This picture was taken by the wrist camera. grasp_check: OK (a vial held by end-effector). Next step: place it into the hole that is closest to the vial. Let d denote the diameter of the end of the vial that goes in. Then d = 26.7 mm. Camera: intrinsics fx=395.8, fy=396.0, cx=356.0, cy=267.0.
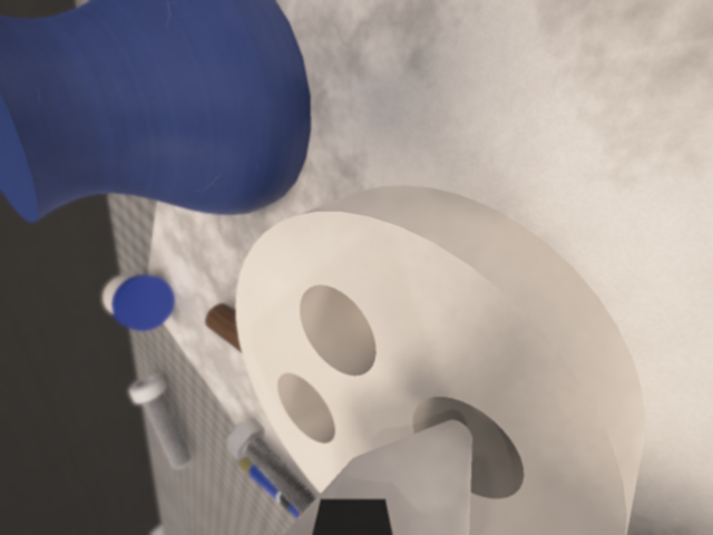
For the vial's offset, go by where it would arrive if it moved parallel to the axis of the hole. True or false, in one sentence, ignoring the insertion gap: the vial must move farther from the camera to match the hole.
True, it must move farther from the camera.
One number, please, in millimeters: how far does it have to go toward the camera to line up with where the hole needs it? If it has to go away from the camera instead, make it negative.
-3 mm
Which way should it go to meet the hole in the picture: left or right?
Right
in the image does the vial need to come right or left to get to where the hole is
right
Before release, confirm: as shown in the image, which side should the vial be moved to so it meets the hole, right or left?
Right
